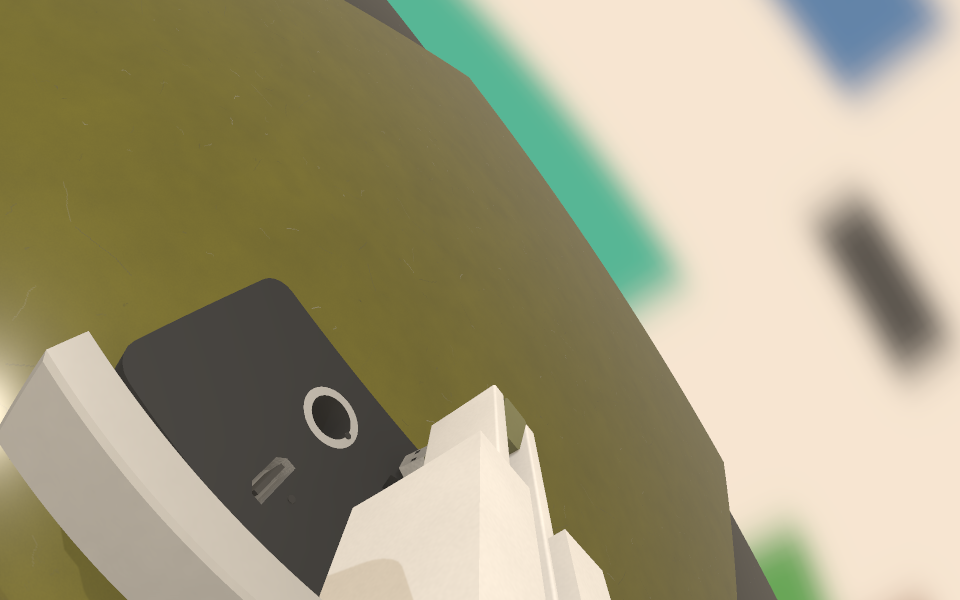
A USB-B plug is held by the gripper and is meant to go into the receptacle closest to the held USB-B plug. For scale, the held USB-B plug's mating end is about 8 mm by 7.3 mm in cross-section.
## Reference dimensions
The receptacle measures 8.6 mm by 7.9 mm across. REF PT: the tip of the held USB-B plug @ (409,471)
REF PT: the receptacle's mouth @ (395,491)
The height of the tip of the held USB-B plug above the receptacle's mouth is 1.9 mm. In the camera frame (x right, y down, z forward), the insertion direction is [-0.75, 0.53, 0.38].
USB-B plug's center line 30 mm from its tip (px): (491,433)
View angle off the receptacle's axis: 48°
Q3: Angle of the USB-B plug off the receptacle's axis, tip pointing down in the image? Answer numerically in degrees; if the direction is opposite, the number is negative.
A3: -2
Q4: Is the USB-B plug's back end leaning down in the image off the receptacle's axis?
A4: Yes
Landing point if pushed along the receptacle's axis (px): (405,473)
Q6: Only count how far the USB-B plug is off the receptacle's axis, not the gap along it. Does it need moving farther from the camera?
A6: No.
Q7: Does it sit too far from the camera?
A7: Yes.
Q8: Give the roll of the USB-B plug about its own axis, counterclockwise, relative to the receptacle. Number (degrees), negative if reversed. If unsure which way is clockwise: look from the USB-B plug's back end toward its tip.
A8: 4
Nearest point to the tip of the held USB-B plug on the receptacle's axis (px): (400,488)
